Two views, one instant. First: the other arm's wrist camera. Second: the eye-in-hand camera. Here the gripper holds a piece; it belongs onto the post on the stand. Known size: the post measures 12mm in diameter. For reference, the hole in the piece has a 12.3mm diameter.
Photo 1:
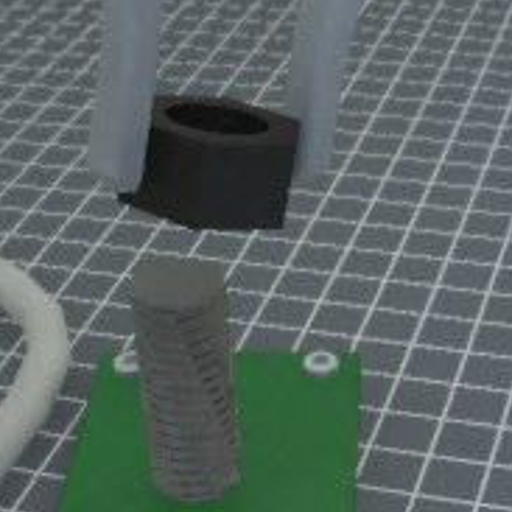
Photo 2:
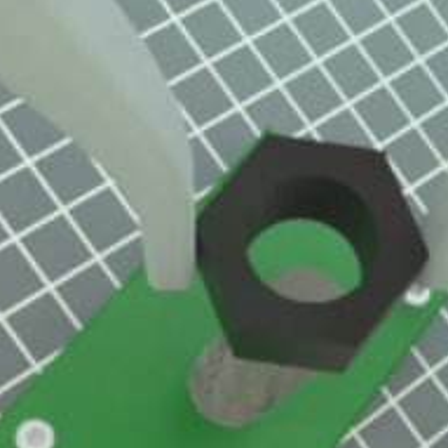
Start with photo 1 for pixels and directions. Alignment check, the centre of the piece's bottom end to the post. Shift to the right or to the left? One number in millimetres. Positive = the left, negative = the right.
4.1

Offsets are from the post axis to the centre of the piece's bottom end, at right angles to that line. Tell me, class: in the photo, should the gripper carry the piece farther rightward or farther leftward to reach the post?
It should carry it farther leftward.

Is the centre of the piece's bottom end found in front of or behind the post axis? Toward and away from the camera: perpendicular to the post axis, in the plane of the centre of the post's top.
Behind

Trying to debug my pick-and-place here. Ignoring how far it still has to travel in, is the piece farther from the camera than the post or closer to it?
Farther

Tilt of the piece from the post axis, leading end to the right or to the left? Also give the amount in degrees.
12.9° left

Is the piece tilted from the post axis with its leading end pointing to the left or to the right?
Left

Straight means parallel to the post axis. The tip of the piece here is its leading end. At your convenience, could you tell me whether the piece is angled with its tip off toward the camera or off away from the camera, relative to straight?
Toward

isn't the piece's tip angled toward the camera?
yes
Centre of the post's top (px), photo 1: (176, 280)
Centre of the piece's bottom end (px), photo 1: (204, 202)
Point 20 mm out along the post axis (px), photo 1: (161, 129)
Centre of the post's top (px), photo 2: (307, 315)
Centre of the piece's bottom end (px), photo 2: (300, 276)
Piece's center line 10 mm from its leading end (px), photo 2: (311, 238)
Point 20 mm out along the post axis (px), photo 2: (388, 243)
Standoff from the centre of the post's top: 9.2 mm
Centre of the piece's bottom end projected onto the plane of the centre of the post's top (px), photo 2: (270, 307)
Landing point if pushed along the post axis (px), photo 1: (210, 269)
